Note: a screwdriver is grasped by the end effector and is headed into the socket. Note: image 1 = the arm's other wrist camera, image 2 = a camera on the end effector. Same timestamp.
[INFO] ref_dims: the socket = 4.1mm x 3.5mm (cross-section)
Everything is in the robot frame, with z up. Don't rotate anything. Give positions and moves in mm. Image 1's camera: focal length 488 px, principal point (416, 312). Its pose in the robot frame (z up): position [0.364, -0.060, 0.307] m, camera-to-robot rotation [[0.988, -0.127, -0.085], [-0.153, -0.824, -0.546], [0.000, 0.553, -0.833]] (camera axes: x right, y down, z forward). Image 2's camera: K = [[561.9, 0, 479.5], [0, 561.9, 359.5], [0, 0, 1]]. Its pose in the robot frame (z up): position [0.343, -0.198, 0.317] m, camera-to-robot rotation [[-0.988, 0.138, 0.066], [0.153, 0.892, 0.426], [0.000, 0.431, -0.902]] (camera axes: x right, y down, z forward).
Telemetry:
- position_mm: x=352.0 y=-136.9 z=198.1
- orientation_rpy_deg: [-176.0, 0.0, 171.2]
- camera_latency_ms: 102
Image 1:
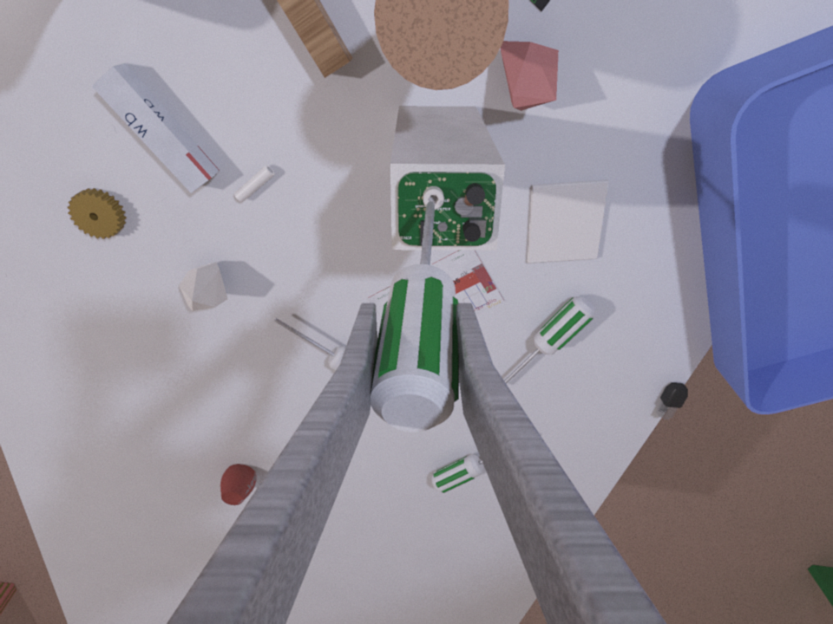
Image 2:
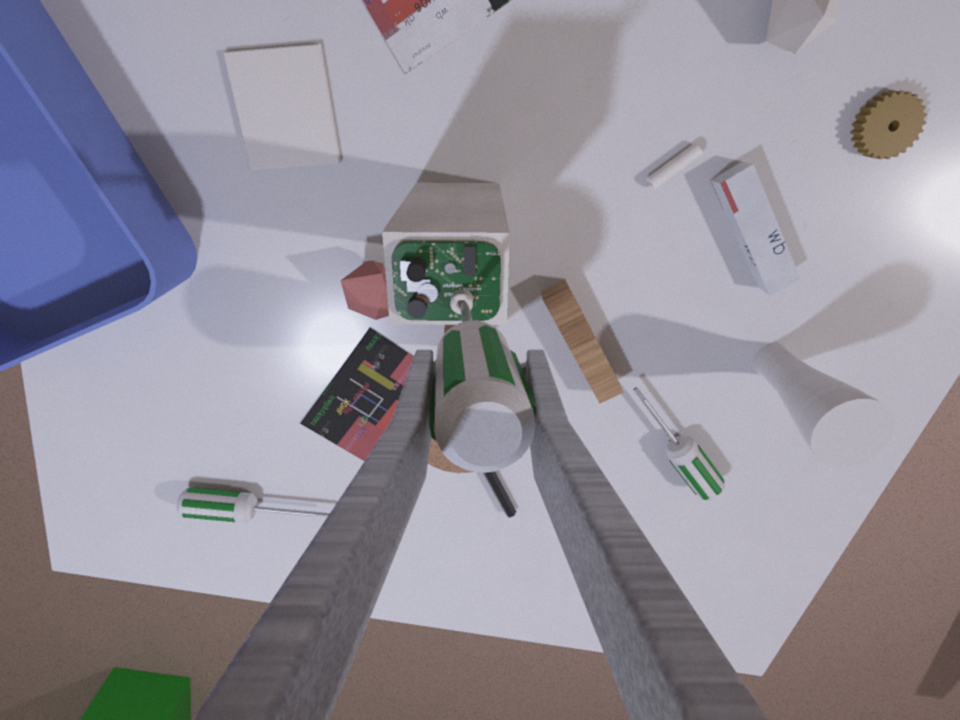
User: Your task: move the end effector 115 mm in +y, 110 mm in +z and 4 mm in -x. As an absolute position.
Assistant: x=348.0 y=-21.9 z=308.1
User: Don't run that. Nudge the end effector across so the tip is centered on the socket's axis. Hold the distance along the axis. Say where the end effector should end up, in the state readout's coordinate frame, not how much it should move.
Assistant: x=353.3 y=-136.2 z=198.0
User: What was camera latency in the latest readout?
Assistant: 102 ms
